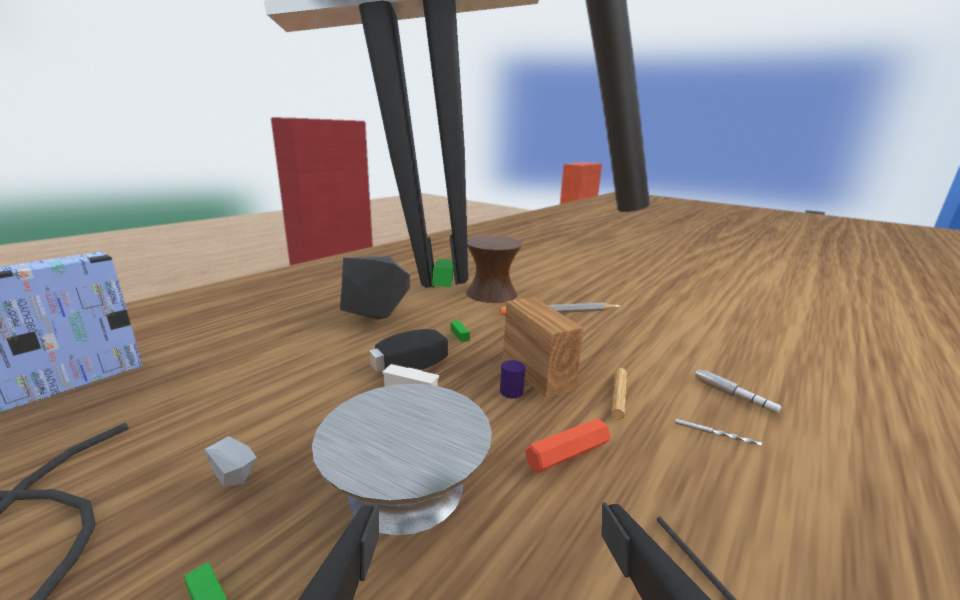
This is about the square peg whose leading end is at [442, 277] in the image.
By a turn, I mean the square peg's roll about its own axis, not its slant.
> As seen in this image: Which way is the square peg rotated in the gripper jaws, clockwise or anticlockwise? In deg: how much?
12° clockwise
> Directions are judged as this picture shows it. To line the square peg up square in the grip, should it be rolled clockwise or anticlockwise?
Anticlockwise
